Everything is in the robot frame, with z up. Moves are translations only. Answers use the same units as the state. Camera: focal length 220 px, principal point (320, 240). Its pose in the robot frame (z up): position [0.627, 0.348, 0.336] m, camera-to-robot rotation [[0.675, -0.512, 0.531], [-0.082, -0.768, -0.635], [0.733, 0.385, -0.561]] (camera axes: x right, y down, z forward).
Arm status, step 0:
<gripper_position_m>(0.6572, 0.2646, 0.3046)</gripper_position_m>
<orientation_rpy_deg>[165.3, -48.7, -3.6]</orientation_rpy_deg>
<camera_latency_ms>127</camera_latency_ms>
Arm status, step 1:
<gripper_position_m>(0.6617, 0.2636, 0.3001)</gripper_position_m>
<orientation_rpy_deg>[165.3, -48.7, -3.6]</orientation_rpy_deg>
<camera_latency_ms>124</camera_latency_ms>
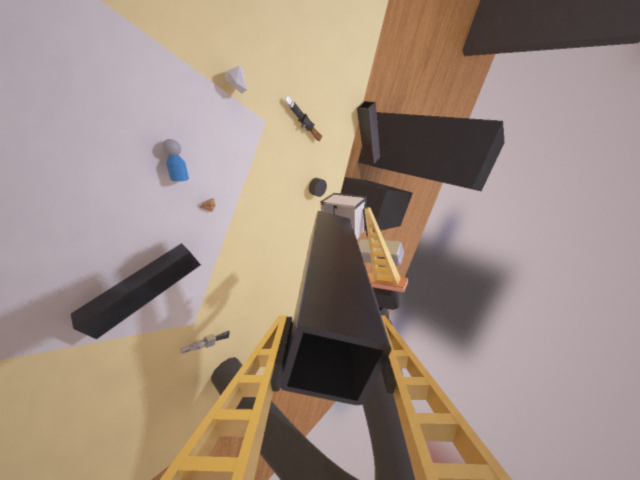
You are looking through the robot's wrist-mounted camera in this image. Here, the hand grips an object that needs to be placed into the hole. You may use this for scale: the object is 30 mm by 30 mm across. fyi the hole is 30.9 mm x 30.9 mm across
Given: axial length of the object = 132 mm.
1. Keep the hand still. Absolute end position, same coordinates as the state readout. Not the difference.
(0.6617, 0.2636, 0.3001)
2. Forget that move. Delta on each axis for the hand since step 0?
(0.0045, -0.0010, -0.0045)
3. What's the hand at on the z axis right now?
0.3001
